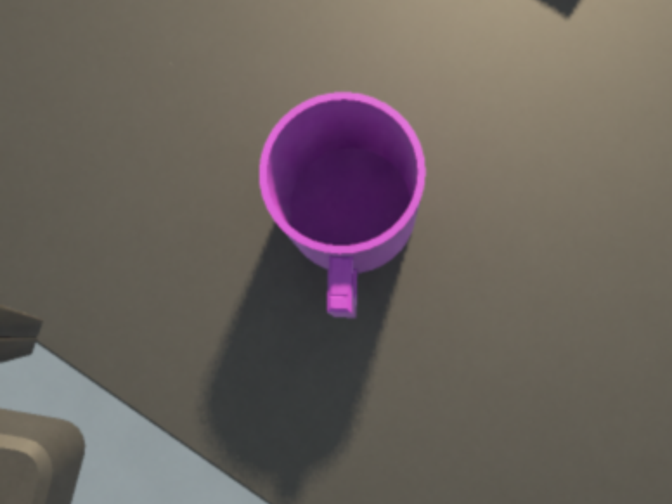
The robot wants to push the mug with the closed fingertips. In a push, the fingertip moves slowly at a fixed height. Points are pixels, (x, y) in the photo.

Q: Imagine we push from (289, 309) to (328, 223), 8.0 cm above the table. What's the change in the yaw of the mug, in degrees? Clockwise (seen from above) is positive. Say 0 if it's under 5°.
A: 0
